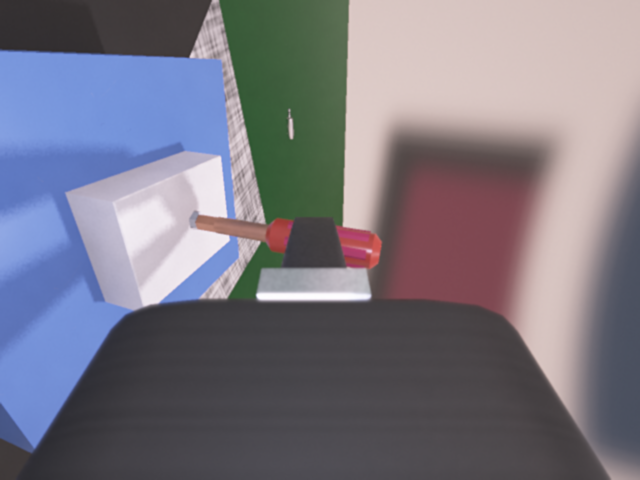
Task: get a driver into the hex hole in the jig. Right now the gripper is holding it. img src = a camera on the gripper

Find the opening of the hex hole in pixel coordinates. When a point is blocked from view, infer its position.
[195, 220]
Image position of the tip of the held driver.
[199, 221]
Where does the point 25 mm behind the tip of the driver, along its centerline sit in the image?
[247, 230]
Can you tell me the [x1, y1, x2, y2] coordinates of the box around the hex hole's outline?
[190, 212, 201, 228]
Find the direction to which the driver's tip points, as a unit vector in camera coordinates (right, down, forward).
[-0.96, -0.16, 0.22]
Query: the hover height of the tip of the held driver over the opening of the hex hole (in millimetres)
1
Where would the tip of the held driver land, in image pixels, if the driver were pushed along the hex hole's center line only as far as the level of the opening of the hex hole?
[196, 221]
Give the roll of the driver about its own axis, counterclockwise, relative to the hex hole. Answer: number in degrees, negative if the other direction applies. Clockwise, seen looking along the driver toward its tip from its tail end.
7
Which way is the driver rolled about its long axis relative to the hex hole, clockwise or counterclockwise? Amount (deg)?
7° counterclockwise
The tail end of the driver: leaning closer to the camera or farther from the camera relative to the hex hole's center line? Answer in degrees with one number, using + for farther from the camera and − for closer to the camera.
1
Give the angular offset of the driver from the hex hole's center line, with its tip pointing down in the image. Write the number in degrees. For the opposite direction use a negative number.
1
